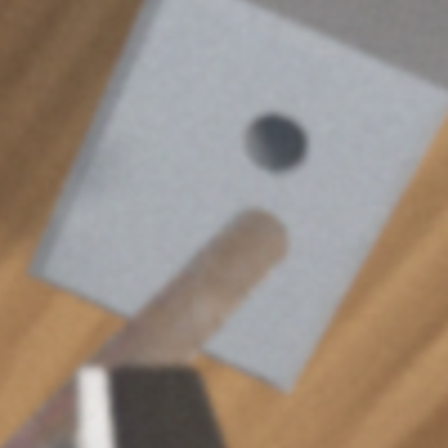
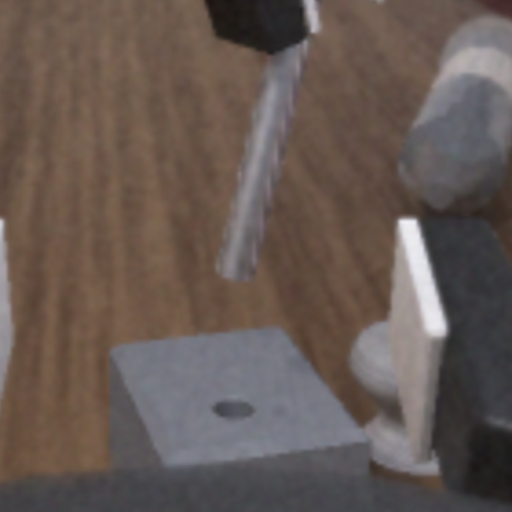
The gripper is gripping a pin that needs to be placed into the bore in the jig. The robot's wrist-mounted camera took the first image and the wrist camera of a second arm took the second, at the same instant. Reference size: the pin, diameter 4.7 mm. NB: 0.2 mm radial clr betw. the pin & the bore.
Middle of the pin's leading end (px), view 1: [258, 238]
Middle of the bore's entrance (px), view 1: [273, 145]
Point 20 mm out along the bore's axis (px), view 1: [238, 261]
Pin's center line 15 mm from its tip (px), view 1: [166, 333]
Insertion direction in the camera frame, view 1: [0.26, -0.47, 0.84]
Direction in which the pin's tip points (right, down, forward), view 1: [0.51, -0.42, 0.75]
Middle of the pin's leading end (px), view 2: [234, 275]
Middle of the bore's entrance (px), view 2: [233, 407]
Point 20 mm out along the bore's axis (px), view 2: [236, 256]
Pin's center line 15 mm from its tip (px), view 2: [263, 152]
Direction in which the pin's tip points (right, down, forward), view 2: [-0.23, 0.97, 0.13]
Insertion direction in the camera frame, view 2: [-0.01, 0.95, 0.30]
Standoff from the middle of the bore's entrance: 18.1 mm
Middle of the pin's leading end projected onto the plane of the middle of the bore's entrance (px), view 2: [231, 413]
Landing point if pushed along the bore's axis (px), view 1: [288, 135]

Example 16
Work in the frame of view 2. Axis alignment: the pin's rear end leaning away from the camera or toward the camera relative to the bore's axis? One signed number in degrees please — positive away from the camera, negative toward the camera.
+10

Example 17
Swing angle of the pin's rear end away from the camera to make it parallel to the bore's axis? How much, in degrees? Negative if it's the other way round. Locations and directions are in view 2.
-10

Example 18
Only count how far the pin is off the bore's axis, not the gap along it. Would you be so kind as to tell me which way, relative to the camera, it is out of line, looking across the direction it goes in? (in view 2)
Toward the camera

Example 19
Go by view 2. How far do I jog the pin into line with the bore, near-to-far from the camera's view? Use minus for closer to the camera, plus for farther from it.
+1.5 mm

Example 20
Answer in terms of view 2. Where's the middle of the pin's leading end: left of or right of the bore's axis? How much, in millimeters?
0.2 mm left

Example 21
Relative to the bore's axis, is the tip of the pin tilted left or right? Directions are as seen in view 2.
Left

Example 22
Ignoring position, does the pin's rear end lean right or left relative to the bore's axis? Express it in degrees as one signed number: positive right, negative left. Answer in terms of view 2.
+12
